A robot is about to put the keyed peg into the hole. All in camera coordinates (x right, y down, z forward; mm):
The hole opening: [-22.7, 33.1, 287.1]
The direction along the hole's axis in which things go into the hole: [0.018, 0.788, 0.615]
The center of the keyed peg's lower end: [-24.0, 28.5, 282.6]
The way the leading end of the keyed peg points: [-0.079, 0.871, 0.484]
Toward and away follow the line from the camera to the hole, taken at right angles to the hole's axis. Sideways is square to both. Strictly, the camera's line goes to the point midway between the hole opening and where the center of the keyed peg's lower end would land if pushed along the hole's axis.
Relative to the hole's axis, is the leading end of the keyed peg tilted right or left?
left
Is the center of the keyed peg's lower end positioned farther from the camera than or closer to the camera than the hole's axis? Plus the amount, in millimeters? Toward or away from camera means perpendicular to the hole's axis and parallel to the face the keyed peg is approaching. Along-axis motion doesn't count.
closer, 0.6 mm
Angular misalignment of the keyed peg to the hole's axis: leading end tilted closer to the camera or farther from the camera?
closer
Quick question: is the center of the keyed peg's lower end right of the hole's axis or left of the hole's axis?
left
